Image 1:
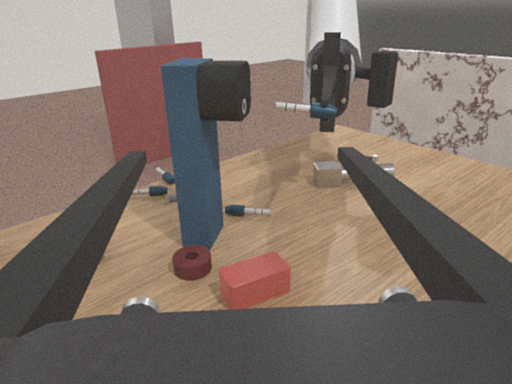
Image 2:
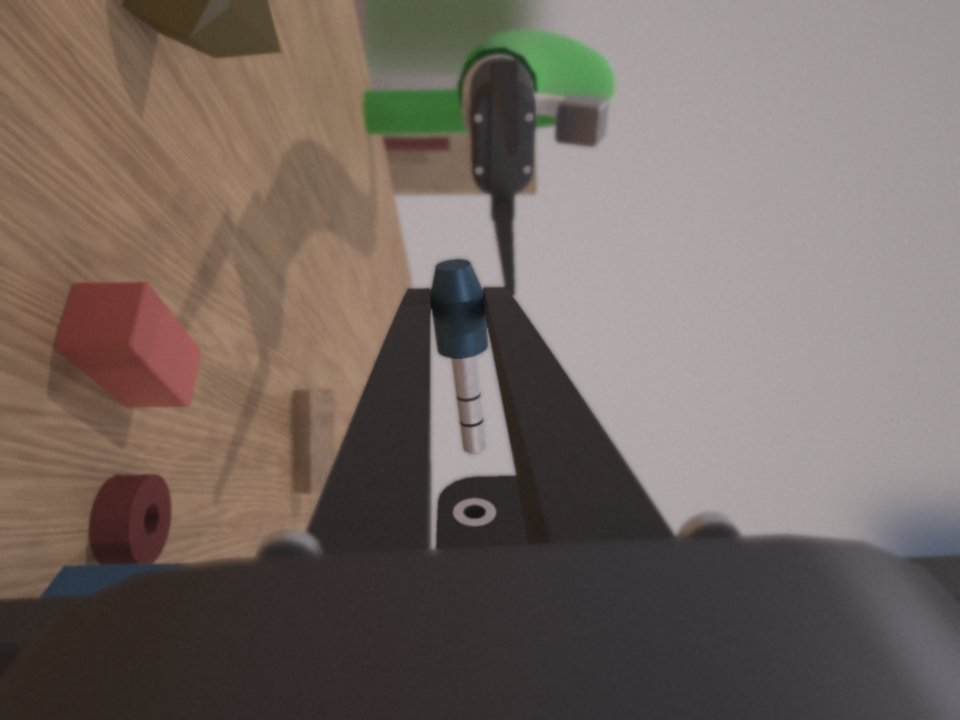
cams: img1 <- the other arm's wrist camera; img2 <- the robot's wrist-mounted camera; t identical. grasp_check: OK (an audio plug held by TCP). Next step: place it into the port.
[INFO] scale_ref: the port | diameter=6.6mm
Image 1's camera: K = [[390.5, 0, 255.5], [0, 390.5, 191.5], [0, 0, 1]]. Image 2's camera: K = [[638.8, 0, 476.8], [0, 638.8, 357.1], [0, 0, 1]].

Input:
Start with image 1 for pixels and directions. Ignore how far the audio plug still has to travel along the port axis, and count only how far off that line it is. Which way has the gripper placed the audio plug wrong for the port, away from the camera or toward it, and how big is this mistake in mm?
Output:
Away from the camera, 5.8 mm.

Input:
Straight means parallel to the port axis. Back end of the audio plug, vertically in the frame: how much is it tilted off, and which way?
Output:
5°, down

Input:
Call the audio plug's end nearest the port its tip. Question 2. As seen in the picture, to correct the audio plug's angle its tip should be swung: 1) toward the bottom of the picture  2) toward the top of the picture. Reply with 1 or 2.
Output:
1

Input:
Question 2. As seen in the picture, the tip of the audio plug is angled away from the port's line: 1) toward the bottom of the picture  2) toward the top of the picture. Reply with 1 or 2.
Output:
2

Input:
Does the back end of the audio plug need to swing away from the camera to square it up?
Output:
No

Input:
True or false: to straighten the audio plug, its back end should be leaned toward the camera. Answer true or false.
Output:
true

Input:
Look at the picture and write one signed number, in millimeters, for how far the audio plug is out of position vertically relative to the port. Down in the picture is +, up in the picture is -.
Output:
-1.3 mm

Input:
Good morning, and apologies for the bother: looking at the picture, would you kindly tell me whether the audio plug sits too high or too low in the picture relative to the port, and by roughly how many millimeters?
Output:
Too high, by 1.3 mm
